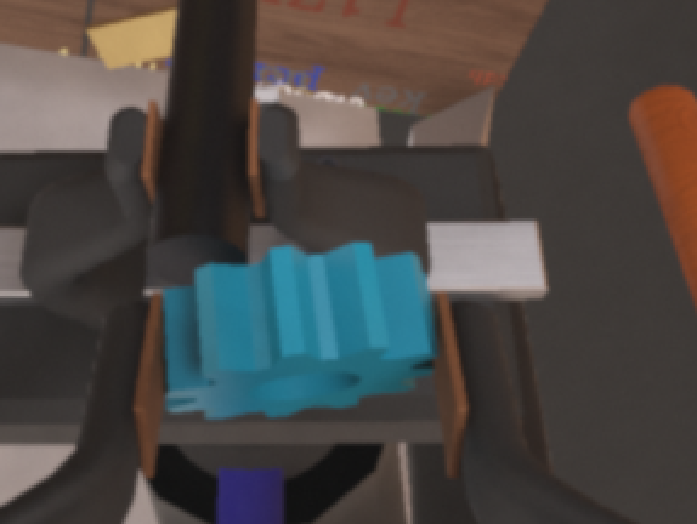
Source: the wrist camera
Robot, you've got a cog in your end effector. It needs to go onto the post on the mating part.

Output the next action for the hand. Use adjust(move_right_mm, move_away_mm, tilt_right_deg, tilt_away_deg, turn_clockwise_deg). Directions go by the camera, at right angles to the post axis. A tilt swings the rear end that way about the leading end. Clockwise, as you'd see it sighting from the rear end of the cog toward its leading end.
adjust(-11.4, 2.4, -8, -12, 0)
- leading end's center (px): (292, 290)
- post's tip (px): (197, 262)
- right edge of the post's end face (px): (248, 263)
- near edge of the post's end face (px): (196, 235)
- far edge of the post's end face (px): (198, 287)
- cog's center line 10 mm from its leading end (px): (304, 380)
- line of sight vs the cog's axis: 74 degrees
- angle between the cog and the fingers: 28 degrees
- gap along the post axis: 4.6 mm
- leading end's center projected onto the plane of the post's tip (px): (292, 254)
